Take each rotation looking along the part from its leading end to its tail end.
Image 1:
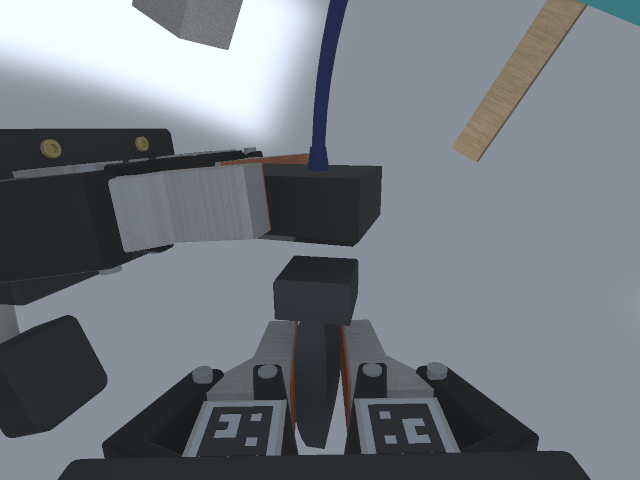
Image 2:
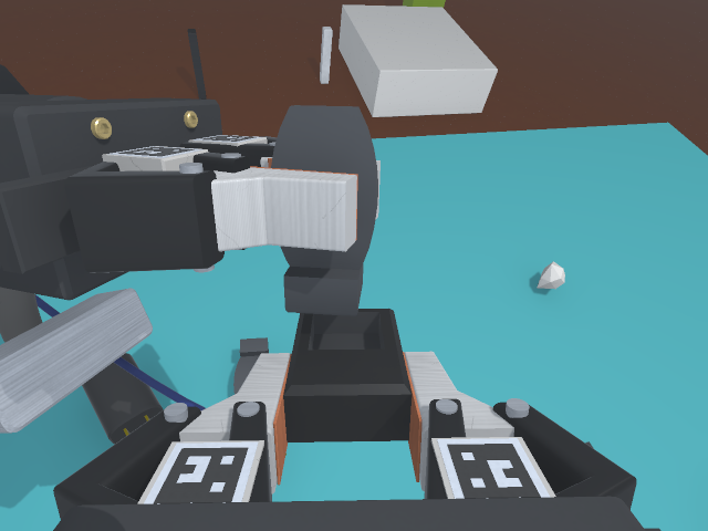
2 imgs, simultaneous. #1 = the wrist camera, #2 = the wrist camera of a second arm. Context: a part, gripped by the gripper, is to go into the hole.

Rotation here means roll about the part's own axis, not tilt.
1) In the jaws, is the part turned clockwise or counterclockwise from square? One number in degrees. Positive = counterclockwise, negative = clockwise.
-12
